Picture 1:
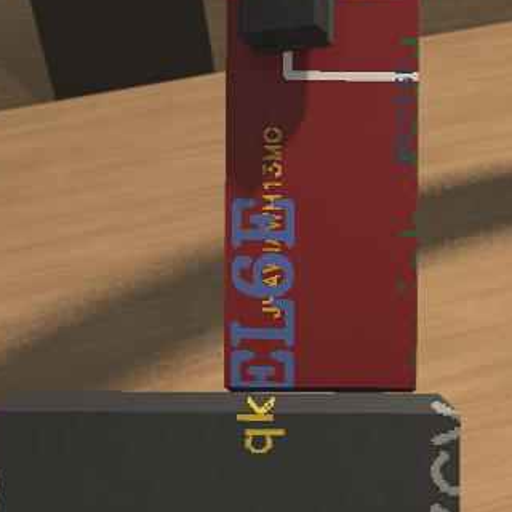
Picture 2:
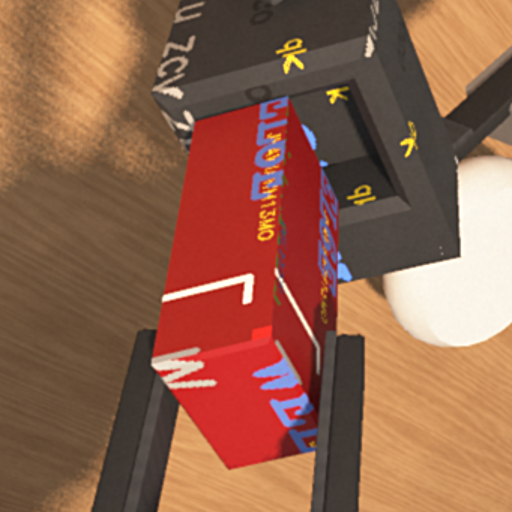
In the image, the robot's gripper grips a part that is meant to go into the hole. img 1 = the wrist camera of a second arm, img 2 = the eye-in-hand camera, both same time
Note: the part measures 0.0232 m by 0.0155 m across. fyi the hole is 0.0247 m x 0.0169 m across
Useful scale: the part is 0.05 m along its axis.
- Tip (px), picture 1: (325, 392)
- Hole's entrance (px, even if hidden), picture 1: (290, 397)
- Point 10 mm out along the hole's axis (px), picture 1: (291, 315)
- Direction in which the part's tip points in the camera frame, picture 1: [-0.01, 1.00, 0.00]
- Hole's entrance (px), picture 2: (324, 162)
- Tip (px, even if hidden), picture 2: (269, 161)
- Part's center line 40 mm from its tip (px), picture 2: (252, 351)
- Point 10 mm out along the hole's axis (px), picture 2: (319, 203)
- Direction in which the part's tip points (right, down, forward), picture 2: [-0.05, -0.65, 0.75]
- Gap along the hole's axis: 1.1 mm
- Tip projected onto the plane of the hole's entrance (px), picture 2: (270, 157)
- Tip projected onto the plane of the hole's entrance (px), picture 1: (325, 401)

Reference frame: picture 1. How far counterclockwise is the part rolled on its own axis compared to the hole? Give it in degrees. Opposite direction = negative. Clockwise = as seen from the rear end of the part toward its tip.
-1

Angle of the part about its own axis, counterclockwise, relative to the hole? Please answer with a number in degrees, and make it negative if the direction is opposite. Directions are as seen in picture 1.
-1

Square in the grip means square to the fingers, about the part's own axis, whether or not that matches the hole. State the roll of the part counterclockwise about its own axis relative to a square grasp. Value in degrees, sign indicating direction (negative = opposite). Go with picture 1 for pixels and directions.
+18

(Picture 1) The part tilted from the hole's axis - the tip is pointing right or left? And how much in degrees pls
0 deg

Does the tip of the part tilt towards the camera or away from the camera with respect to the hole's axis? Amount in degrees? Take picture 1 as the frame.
Away, 3 deg

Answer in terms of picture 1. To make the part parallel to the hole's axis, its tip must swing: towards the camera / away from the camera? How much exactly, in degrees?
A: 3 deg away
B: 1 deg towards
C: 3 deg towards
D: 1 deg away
C

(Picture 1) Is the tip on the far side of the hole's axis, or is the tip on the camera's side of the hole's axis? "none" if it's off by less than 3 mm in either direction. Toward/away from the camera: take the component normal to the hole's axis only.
Far side

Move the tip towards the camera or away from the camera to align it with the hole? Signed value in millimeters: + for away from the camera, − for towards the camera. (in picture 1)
-7.7
